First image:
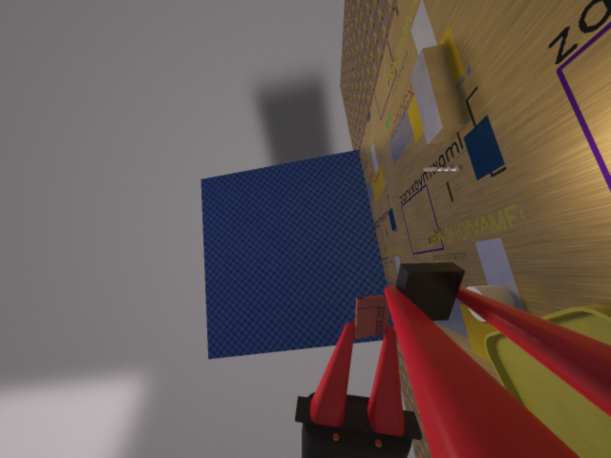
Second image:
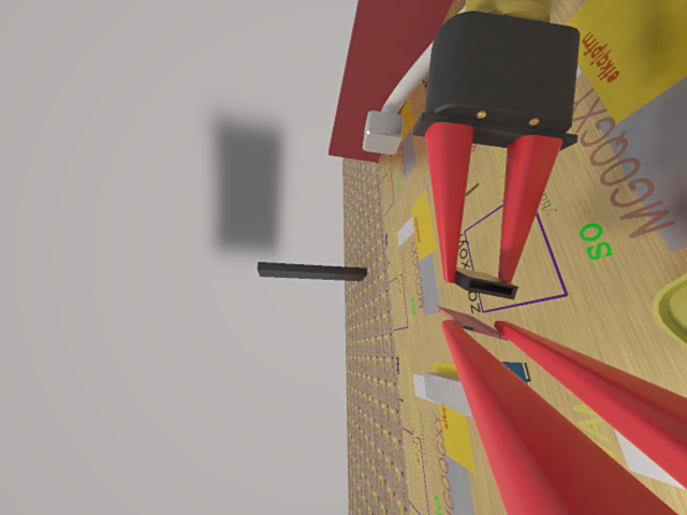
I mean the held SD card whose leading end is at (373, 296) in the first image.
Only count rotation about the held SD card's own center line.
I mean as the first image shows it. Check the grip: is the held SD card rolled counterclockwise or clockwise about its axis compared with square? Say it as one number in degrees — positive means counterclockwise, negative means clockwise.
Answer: 16
